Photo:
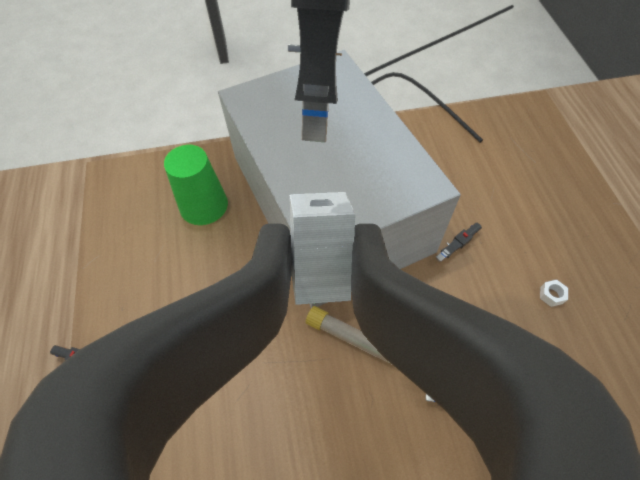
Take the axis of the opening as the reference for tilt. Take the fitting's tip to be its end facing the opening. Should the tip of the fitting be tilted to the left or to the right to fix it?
The tip should be tilted to the right.
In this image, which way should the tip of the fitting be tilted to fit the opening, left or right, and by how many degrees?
Right, 3 degrees
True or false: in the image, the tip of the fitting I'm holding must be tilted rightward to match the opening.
True
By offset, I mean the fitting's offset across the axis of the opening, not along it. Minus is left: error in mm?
-1.5 mm
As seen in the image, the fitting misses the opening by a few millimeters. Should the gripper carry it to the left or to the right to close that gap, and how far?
To the right, 1.5 mm
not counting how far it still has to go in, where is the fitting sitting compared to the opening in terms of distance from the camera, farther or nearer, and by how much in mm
nearer, 6.8 mm
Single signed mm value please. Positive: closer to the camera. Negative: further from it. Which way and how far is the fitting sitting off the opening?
6.8
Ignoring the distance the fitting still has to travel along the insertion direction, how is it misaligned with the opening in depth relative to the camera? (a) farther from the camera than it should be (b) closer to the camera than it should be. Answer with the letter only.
b
